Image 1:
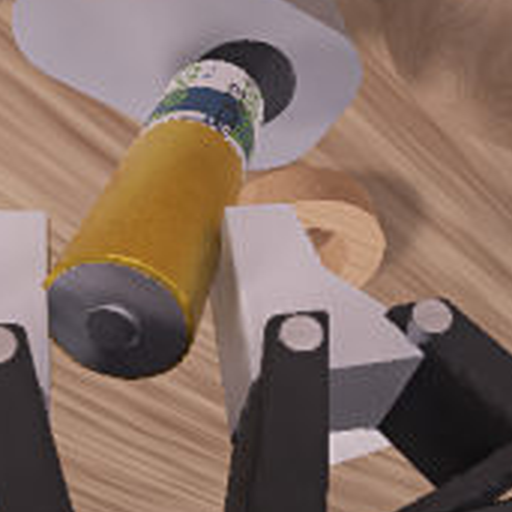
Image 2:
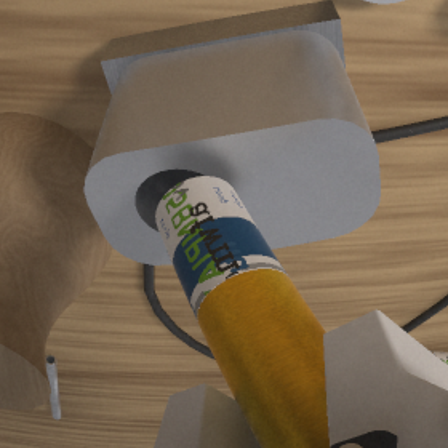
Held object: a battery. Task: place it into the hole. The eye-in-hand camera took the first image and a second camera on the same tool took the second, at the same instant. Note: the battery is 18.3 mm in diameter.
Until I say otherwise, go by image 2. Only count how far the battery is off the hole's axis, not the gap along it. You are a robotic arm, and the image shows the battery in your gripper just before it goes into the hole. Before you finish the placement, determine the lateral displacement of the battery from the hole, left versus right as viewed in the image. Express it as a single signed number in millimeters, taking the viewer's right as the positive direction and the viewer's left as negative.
+3 mm

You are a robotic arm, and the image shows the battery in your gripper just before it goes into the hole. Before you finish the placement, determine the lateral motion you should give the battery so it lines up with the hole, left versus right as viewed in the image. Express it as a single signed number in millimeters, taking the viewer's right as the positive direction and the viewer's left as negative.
-3 mm

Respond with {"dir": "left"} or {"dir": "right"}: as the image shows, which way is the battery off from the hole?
{"dir": "right"}

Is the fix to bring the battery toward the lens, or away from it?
Away from the lens, 4 mm.

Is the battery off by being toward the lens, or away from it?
Toward the lens, 4 mm.

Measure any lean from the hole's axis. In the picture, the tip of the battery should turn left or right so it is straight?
right
